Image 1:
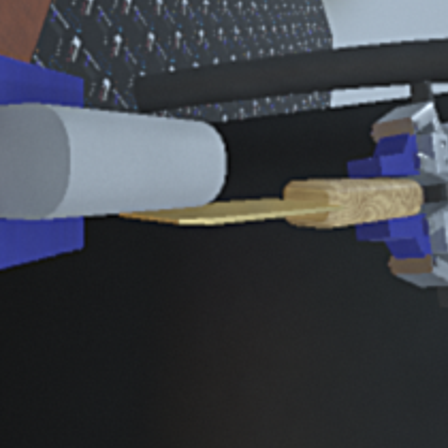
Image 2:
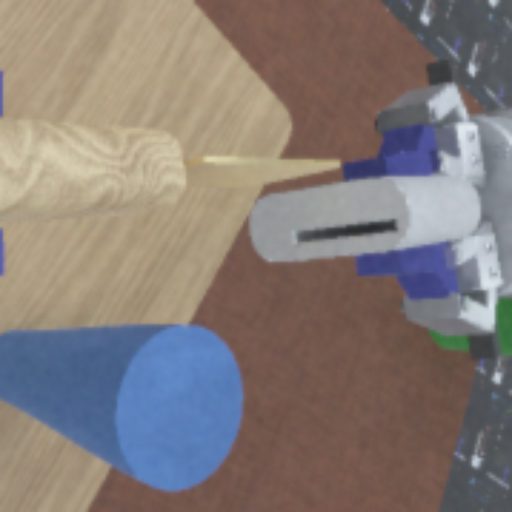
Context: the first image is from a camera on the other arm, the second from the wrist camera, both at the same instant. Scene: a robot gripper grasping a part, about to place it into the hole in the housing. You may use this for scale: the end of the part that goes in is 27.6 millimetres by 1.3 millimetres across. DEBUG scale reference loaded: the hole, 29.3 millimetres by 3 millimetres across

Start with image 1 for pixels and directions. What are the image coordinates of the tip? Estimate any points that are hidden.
[147, 217]
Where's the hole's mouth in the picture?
[155, 150]
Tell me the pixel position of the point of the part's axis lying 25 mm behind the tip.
[213, 212]
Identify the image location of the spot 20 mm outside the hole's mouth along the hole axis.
[203, 152]
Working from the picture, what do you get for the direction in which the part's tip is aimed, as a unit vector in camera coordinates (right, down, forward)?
[-0.63, 0.01, -0.77]
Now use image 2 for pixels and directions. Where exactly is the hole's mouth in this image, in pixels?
[343, 231]
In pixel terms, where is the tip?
[303, 174]
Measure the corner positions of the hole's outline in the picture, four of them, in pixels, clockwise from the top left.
[294, 232], [394, 219], [396, 231], [295, 243]
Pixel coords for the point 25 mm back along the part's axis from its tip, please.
[259, 174]
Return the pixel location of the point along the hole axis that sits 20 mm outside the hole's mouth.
[302, 236]
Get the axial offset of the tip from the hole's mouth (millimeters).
5.1
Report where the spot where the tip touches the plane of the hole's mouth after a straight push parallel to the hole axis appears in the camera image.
[313, 174]
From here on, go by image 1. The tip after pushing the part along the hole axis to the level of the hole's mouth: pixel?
[134, 219]
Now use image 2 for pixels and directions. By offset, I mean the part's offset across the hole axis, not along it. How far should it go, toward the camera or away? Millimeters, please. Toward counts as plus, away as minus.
+7.4 mm
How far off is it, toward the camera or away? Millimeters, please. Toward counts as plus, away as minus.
-7.4 mm
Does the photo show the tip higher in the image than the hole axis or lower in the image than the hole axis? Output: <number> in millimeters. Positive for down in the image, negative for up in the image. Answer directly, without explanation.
-15.6
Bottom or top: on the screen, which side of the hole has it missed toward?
top
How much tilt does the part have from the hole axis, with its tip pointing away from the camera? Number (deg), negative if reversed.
6.8
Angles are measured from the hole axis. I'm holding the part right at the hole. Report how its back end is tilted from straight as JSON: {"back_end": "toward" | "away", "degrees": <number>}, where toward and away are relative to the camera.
{"back_end": "toward", "degrees": 6.8}
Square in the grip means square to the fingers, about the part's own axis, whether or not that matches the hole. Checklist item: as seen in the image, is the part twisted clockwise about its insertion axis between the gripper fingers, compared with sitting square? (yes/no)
No
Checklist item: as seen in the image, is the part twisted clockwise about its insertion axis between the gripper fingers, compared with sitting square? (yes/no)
No
